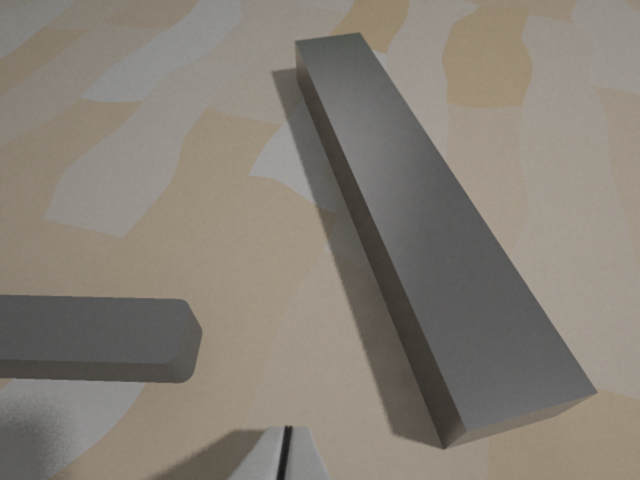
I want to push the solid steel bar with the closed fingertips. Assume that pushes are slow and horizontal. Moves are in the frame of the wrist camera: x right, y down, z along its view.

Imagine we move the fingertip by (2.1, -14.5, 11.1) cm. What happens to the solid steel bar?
It slides, and turns clockwise by about 10° (seen from above).

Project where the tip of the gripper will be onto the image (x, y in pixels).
(340, 86)

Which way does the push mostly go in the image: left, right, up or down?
up

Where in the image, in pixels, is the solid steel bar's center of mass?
(388, 176)
